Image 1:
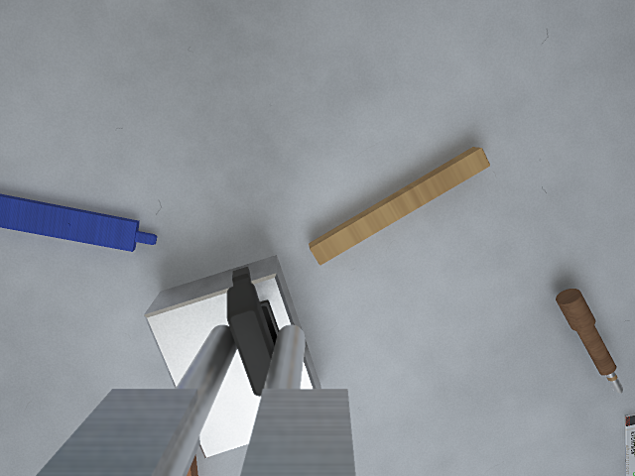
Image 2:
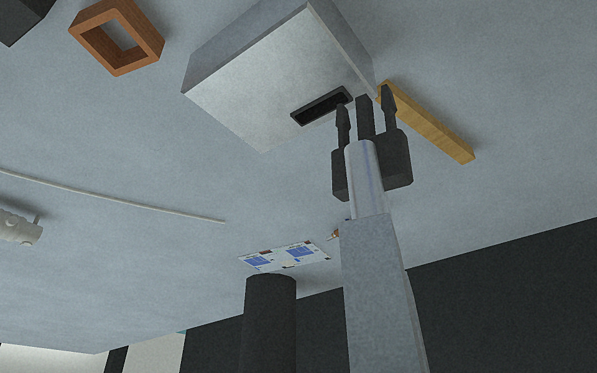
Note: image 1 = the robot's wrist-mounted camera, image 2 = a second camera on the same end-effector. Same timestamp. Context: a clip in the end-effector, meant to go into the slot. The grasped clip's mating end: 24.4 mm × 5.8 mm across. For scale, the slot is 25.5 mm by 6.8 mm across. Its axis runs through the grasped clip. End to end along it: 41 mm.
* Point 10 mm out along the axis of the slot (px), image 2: (321, 125)
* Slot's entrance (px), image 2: (320, 108)
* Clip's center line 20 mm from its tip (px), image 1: (251, 320)
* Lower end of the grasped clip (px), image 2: (363, 98)
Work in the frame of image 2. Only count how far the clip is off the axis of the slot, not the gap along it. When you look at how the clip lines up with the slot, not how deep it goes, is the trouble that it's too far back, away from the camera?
No
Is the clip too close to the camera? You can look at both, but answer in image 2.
Yes.
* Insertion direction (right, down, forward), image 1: [-0.10, -0.22, 0.97]
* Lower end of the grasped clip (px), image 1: (249, 295)
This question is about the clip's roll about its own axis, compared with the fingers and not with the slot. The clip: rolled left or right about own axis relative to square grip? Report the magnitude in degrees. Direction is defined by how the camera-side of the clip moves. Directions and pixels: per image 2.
14° left
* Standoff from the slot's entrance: 7.0 mm
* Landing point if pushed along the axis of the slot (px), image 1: (250, 289)
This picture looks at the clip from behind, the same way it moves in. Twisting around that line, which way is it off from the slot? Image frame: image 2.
Clockwise.
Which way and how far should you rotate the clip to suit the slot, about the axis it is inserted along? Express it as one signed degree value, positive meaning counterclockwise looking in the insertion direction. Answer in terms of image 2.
+2°
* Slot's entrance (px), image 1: (268, 336)
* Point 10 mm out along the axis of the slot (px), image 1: (267, 348)
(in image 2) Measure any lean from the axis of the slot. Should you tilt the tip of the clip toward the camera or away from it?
away
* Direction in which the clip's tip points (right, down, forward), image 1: [-0.20, -0.26, 0.94]
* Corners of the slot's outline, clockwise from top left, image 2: (293, 116), (341, 90), (349, 100), (302, 125)
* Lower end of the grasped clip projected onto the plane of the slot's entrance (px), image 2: (362, 86)
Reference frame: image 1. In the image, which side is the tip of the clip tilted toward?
Left
